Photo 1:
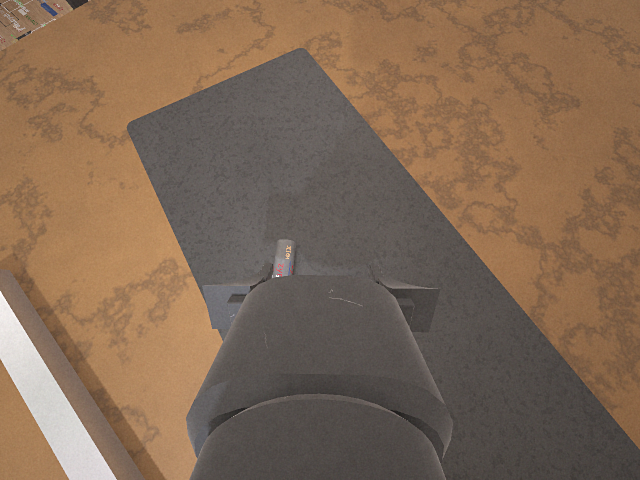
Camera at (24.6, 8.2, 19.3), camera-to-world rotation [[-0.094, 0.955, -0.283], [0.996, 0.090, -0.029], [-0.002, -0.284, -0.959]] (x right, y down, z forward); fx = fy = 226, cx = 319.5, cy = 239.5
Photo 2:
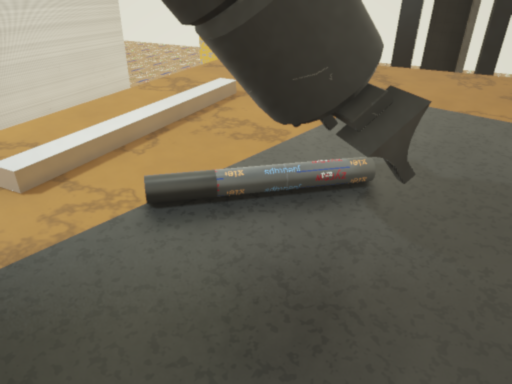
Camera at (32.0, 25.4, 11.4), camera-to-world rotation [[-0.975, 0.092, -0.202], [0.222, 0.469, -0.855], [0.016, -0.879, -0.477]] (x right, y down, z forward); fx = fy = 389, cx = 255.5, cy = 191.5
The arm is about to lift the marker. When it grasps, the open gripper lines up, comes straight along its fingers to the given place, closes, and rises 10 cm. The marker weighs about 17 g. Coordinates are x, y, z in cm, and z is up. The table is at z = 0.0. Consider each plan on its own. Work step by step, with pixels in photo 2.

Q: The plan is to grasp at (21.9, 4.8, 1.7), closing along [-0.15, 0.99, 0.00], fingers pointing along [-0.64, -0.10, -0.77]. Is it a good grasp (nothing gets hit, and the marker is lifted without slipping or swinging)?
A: Open fingertips: (311, 140) and (368, 181)
Their height above the table: 1.7 cm
Way in: clear.
The fingers overlap it by 0.1 cm from their tips.
They meet a corner or a slope.
That's too steep for friction to hold.
Answer: No

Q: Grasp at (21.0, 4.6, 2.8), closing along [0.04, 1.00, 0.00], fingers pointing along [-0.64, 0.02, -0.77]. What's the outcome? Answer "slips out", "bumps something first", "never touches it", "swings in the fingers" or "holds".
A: Open fingertips: (332, 123) and (375, 161)
Their height above the table: 2.8 cm
Way in: clear.
Between the pads: nothing. They close 1.3 cm short of it.
Answer: never touches it

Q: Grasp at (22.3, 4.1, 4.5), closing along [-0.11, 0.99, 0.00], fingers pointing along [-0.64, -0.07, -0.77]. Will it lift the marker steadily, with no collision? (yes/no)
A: Open fingertips: (308, 97) and (363, 129)
Their height above the table: 4.5 cm
Way in: clear.
Between the pads: nothing. They close 3.6 cm short of it.
Answer: no

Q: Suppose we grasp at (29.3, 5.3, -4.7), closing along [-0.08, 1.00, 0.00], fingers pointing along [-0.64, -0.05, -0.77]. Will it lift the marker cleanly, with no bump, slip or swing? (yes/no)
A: Open fingertips: (213, 233) and (236, 295)
Their height above the table: -4.7 cm
Way in: a finger hits the table at (151, 247).
Answer: no
